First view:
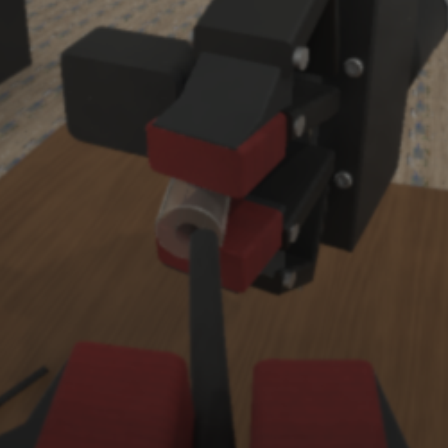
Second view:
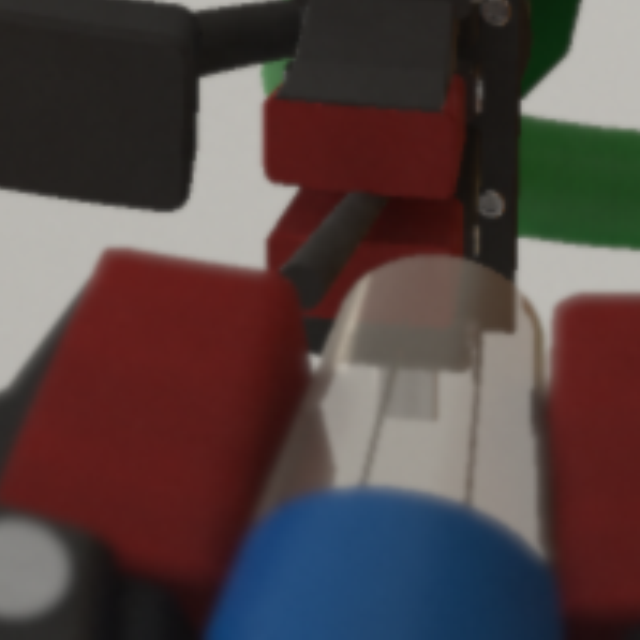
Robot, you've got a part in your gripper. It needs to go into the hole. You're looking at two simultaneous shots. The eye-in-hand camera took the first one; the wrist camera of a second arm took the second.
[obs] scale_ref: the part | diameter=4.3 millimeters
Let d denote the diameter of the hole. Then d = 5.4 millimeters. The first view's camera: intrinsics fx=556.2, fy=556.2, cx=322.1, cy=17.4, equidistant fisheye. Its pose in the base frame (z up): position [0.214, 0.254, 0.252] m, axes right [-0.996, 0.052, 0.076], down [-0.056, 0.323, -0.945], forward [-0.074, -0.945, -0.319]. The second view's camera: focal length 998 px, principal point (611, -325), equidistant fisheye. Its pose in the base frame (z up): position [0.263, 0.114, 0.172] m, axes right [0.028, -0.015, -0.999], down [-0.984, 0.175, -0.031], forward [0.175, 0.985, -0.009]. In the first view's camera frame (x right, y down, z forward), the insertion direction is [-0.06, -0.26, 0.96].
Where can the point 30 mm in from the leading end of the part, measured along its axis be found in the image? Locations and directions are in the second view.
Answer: (357, 212)
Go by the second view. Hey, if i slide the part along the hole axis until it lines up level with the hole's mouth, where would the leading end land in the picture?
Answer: (244, 390)
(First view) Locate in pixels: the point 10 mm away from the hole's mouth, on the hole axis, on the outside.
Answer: (180, 268)
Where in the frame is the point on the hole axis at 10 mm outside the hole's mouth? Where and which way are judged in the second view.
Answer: (451, 281)
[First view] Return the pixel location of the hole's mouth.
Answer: (188, 234)
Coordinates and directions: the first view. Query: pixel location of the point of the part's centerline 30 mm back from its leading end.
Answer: (211, 402)
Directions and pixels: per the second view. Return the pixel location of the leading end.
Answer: (299, 287)
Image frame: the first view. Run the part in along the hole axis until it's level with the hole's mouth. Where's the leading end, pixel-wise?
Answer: (216, 177)
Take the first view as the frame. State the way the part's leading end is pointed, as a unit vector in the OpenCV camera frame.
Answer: [-0.19, -0.27, 0.94]
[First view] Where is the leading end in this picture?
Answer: (203, 239)
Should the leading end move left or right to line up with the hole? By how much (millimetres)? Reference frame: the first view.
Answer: Left, 3 mm
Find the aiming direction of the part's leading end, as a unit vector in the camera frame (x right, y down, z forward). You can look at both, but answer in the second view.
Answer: [0.08, -0.31, -0.95]
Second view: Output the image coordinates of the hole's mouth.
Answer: (441, 342)
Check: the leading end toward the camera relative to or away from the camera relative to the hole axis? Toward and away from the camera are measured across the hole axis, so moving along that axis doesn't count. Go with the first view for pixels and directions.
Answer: Toward
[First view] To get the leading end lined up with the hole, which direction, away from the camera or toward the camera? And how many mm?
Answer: Away, 14 mm
